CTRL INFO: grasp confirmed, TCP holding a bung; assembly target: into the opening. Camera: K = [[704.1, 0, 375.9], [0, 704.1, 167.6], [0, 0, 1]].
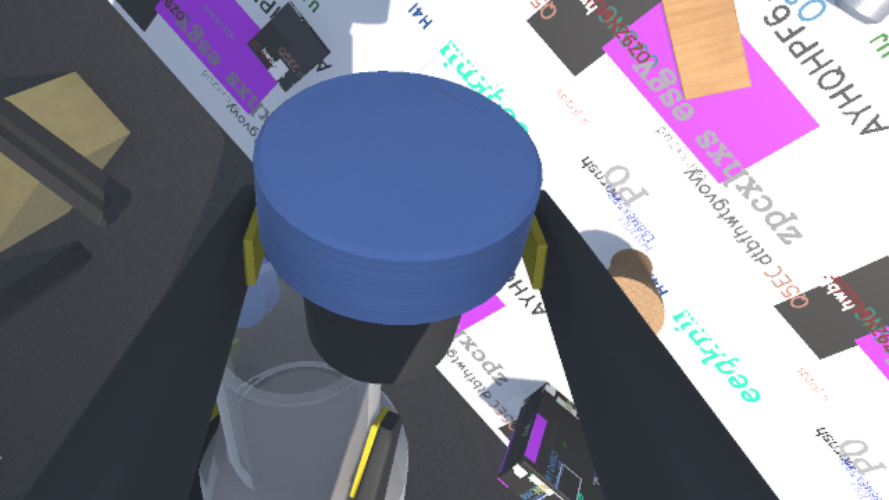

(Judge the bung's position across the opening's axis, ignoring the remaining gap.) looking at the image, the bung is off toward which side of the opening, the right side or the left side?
the right side
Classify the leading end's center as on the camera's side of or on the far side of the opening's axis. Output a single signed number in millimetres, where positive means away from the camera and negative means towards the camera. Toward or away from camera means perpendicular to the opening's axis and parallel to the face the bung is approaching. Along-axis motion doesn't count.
-7
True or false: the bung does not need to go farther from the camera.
False
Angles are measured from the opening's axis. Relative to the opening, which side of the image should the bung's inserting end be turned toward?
Right
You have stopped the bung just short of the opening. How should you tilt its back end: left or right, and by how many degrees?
Left, 2°
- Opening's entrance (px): [294, 324]
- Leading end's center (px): [380, 318]
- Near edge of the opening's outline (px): [292, 393]
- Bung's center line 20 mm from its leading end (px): [387, 252]
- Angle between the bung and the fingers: 73°
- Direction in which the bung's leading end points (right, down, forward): [-0.06, 0.75, 0.66]
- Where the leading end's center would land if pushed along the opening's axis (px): [379, 350]
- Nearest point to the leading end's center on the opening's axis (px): [292, 292]
